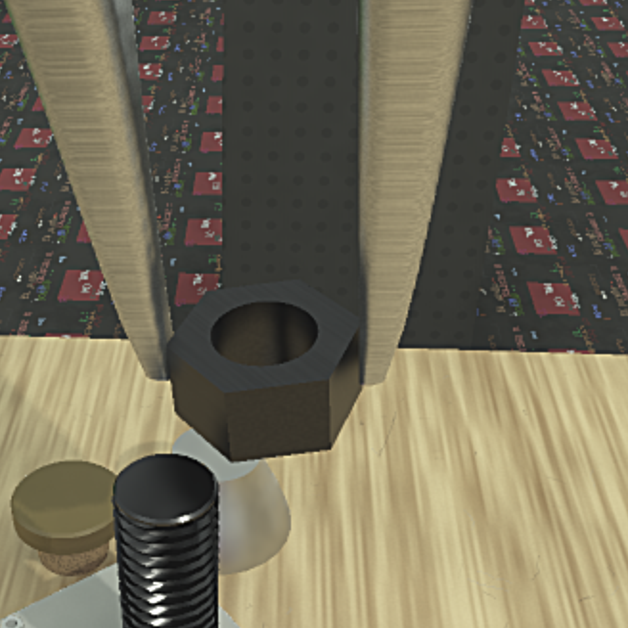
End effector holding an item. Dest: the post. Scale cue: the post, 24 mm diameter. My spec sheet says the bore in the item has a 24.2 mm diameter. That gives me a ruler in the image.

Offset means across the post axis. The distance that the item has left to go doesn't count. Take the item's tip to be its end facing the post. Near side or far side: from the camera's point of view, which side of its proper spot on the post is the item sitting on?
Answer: Far side
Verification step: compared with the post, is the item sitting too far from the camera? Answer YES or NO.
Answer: YES
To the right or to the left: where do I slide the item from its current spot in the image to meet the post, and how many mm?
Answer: To the left, 23.6 mm
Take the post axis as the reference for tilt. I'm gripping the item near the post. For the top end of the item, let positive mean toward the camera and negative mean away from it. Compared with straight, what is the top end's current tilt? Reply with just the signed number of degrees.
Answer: 3
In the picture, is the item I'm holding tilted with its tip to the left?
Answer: No
